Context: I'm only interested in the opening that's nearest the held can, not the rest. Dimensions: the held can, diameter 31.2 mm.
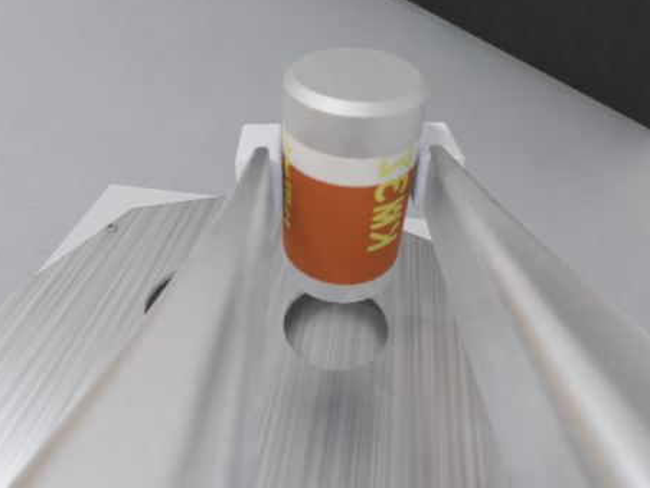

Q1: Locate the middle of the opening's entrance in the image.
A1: [335, 321]
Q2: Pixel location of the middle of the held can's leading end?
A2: [338, 262]
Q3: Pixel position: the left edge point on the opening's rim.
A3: [283, 318]
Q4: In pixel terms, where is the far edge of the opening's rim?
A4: [337, 281]
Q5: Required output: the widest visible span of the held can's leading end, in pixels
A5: 97 px
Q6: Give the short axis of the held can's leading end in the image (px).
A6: 71 px
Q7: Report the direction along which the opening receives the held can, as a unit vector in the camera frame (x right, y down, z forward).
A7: [0.01, 0.82, 0.58]
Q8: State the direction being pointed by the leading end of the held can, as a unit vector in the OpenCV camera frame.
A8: [-0.03, 0.81, 0.58]
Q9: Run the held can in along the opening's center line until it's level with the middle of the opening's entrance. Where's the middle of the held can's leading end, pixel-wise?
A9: [334, 338]
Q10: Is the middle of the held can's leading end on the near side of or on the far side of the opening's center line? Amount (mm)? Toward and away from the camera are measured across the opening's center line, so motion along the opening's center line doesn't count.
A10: near side, 6.4 mm
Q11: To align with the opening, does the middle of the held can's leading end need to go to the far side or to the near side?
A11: far side
